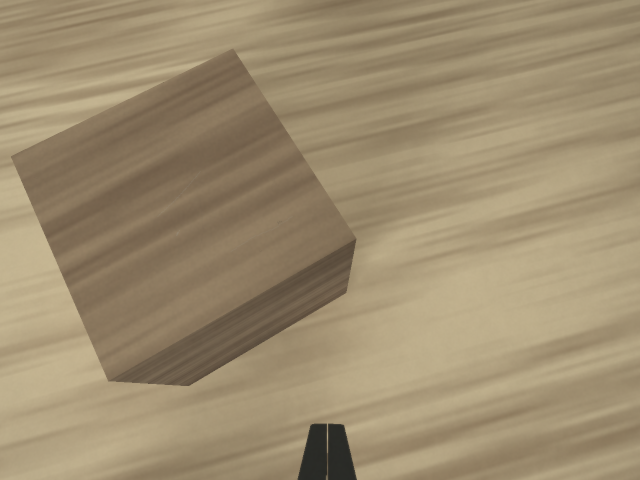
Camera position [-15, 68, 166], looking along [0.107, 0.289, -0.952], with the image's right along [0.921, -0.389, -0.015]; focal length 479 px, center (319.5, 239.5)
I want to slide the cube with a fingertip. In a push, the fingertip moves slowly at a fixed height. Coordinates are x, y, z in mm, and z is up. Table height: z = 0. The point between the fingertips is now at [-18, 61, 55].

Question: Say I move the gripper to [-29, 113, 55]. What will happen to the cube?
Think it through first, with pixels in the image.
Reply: The push goes from [327, 431] to [204, 241].
In the image, it goes mostly up.
The center of mass is at [208, 236]. Projected to the push's height, it's at [185, 207].
The push's line passes through the center of mass.
Pushing up, through the center of mass, slides it with almost no turn.
Answer: It slides along with almost no turn.

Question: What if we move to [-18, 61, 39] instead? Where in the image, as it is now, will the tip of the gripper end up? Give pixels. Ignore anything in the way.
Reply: [327, 426]

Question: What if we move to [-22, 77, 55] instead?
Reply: [284, 370]

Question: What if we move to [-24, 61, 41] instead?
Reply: [303, 437]

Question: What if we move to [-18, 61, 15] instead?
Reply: [327, 421]

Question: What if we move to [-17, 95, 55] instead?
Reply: [275, 291]
